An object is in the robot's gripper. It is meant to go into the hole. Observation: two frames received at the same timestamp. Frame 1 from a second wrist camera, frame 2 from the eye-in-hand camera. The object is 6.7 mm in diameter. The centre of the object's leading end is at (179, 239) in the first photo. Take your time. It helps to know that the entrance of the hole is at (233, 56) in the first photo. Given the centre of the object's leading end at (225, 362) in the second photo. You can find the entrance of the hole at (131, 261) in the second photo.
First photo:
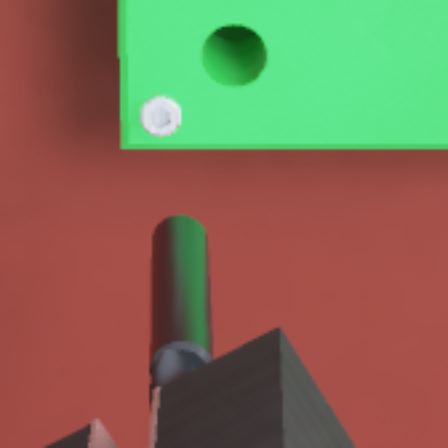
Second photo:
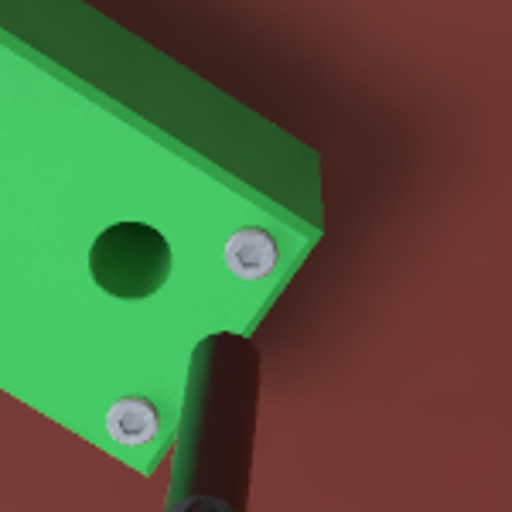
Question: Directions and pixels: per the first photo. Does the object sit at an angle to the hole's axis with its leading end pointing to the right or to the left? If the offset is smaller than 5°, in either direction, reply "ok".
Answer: ok

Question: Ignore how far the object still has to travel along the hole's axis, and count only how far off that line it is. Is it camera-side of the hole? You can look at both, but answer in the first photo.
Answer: No.

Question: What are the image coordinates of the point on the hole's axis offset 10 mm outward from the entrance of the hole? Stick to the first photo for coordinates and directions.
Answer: (233, 81)

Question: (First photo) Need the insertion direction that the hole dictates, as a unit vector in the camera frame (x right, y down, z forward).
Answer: [0.03, -0.42, 0.91]

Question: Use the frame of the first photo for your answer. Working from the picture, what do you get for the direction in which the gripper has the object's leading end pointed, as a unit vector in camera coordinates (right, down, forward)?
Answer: [0.00, -0.40, 0.91]

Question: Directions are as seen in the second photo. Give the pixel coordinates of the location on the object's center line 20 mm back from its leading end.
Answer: (213, 450)

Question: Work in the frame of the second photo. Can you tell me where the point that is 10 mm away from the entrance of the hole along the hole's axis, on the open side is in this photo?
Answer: (127, 294)

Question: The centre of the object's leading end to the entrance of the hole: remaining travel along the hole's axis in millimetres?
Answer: 39.8 mm

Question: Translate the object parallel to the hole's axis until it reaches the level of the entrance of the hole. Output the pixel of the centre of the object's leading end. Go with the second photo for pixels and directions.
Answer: (230, 220)

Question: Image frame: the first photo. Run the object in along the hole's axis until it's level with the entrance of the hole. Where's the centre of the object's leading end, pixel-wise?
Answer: (187, 124)

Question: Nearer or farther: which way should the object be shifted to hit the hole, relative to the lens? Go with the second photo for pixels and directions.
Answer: Farther
